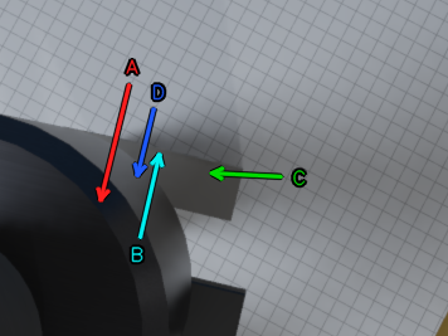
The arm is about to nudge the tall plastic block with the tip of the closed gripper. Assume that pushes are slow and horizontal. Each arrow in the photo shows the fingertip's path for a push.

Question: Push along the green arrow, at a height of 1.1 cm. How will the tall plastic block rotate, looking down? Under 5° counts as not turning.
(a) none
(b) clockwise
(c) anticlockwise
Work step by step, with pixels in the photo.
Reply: The push goes from (280, 176) to (211, 173).
In the photo, it goes mostly left.
The center of mass is at (163, 171). Projected to the push's height, it's at (172, 170).
The push's line passes through the center of mass.
Pushing left, through the center of mass, slides it with almost no turn.
Answer: a
